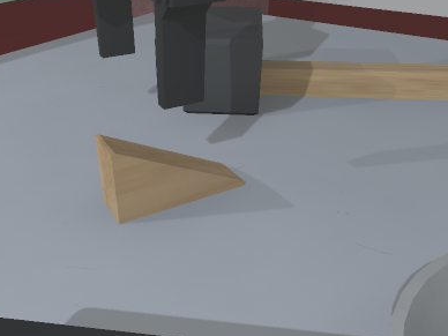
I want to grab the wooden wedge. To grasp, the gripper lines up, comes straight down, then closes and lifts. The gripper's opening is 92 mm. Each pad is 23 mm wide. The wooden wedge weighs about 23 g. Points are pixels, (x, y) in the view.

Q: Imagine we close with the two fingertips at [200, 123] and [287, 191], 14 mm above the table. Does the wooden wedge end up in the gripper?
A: No
